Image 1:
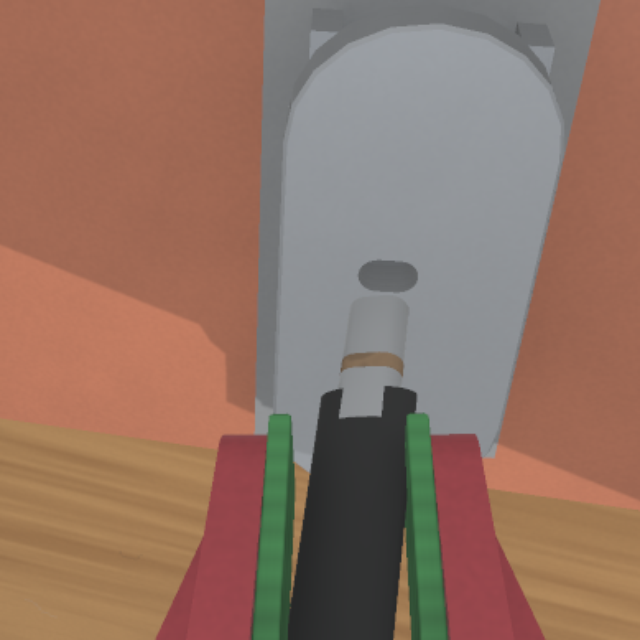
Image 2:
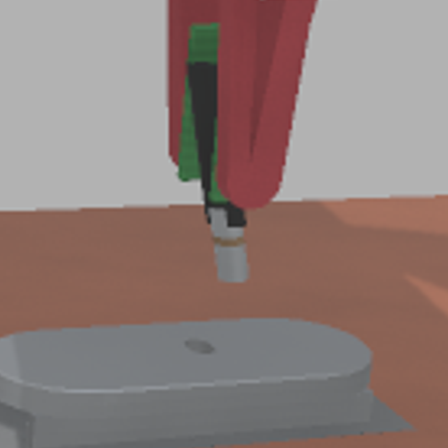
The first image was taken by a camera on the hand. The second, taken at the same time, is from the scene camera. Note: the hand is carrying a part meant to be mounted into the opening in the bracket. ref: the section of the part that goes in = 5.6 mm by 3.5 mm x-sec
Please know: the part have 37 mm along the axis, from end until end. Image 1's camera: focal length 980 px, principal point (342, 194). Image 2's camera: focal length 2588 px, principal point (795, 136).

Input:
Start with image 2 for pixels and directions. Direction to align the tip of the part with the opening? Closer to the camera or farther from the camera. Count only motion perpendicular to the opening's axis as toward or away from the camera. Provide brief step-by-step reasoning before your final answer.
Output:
Image 2: tip at (234, 278), opening at (199, 346)
Image 1: tip at (379, 306), opening at (388, 276)
Let g be the gap along the axis, d the offset away from image 2's camera, and s the offset to the right in image 2
s ≈ 4.1 mm
In image 2 it looks 11.7 mm out along the axis: 0.94 g + 0.34 d = 11.7
In image 1 it looks -0.9 mm across the axis (right is positive): -0.83 d + 0.55 s = -0.9
Solving: g = 11.1 mm, d = 3.8 mm
=> Closer
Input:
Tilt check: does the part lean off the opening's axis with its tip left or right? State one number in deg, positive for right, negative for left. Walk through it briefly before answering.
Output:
Tip at (234, 278)
30 mm back along its center line: (210, 105)
If it were straight, that would be at (256, 104)
The difference has a component of 45.8 px left
At about 6.31 px/mm, that's 45.8 / 6.31 = 7.3 mm
Its tail end leans asin(7.3 / 30) = 14° that way, so its tip points right
=> 14
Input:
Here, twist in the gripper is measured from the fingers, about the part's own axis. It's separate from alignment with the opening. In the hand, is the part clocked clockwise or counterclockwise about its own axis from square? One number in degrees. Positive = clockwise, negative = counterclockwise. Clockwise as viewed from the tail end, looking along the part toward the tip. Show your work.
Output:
Across its tip, its midline runs from (226, 282) to (241, 275)
Square in the fingers, that would run from (224, 281) to (243, 275)
So it's rolled about 16° counterclockwise
=> -16
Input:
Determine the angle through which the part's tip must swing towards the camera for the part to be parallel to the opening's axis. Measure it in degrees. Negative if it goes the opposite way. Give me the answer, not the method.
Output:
1
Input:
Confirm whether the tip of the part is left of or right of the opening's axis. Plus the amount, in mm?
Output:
4.1 mm right
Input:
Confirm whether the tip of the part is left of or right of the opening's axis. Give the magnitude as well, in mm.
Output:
4.1 mm right
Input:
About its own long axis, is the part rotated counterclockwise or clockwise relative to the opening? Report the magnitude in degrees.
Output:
20 degrees counterclockwise
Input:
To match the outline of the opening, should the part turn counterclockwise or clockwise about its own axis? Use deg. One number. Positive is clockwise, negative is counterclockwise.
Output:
20
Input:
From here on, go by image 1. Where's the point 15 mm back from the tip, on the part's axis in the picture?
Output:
(361, 451)
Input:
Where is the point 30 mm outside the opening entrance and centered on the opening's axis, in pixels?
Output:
(396, 511)
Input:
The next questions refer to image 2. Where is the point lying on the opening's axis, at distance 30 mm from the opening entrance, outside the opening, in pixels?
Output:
(221, 172)
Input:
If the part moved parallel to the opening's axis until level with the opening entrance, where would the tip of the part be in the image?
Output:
(225, 341)
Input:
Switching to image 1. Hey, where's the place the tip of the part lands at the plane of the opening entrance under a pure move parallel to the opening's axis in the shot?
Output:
(378, 235)
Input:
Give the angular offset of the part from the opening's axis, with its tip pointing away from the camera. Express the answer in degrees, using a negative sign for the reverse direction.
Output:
-12
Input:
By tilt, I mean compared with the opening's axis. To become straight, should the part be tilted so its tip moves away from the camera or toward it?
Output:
It should be tilted so its tip moves away from the camera.
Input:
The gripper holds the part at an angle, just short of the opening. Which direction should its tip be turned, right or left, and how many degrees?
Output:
Left, 7 degrees
